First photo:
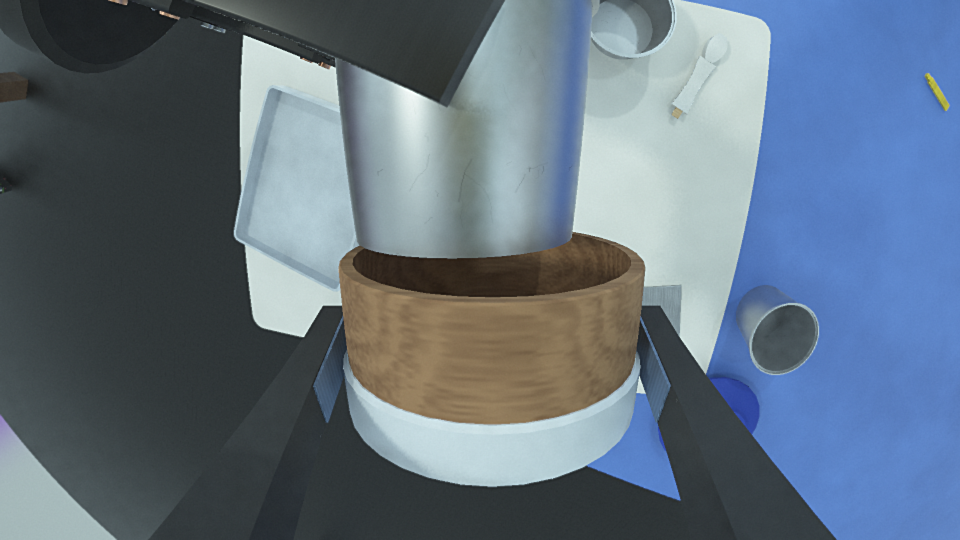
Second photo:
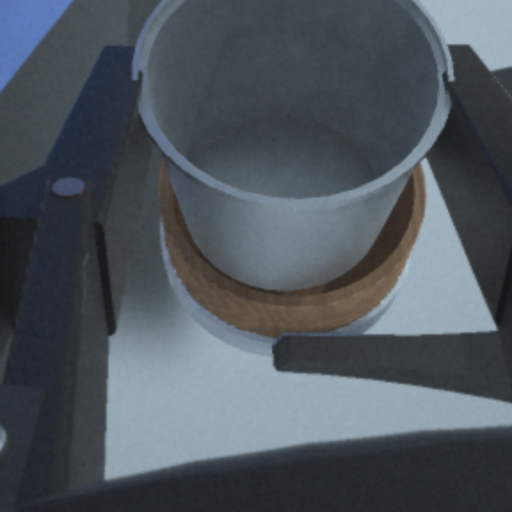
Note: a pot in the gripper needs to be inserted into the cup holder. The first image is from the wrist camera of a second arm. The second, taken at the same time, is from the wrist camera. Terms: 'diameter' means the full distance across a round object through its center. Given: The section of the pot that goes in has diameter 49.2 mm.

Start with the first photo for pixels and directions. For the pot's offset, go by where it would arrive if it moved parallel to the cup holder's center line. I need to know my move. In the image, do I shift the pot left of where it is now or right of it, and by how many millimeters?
Right of it, 6.3 mm
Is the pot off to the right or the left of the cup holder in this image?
The left
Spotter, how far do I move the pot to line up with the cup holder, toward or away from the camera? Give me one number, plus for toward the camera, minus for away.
+3.1 mm
